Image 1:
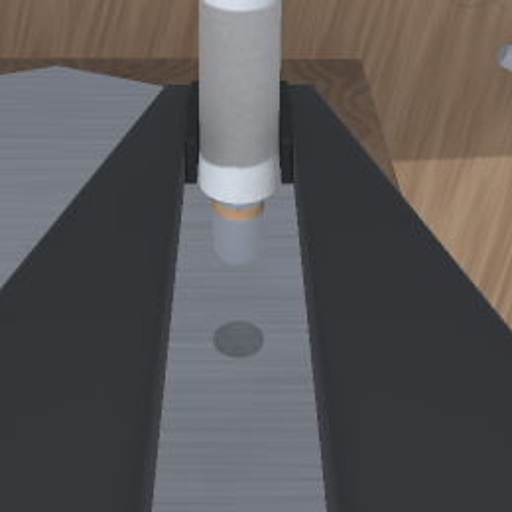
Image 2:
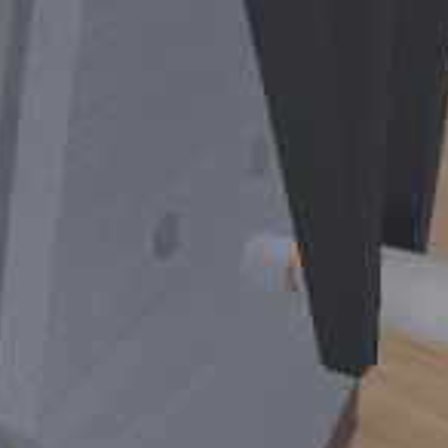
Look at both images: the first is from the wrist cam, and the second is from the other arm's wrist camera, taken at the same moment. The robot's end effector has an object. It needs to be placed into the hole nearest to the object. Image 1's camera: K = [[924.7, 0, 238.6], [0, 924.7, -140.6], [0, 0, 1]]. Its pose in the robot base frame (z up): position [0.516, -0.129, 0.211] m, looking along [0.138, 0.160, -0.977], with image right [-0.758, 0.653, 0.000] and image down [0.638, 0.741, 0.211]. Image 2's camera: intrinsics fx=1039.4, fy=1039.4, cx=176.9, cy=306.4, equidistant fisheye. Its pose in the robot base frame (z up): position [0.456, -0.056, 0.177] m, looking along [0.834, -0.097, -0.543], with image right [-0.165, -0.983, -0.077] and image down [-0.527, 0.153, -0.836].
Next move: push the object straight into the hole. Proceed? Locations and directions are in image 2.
Yes. It's lined up and straight, so guide it straight in.
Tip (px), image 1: [237, 252]
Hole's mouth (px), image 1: [238, 339]
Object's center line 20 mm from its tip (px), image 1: [239, 94]
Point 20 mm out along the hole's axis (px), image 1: [239, 188]
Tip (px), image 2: [250, 255]
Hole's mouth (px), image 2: [166, 236]
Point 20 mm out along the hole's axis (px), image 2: [313, 270]
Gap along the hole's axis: 0.0118 m
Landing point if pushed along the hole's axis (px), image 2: [167, 235]
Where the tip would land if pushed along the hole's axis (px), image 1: [237, 339]
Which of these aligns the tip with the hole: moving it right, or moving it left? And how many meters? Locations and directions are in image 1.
0.0001 m right
